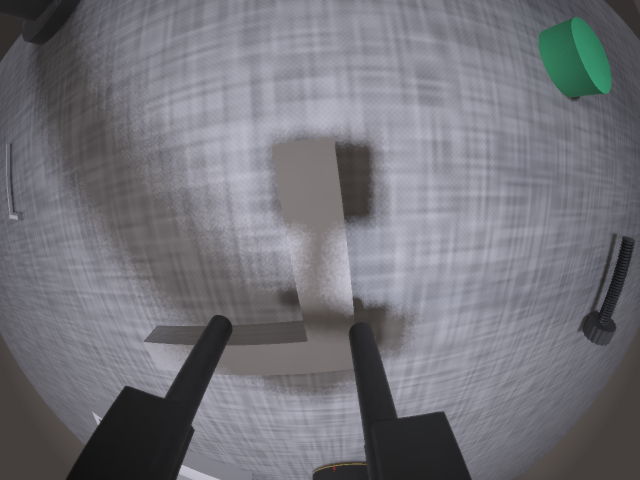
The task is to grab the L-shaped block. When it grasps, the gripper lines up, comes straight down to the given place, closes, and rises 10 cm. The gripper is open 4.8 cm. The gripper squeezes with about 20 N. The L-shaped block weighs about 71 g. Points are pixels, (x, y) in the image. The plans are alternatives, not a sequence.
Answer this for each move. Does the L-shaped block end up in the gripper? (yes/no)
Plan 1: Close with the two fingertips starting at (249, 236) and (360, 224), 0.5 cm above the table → yes
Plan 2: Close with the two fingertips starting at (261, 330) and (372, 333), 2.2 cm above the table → no
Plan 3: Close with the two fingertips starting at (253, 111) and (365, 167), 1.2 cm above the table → no
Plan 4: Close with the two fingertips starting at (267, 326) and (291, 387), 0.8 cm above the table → yes
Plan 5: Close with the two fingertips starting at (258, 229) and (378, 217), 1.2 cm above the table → yes
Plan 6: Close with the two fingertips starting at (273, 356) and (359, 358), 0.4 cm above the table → no
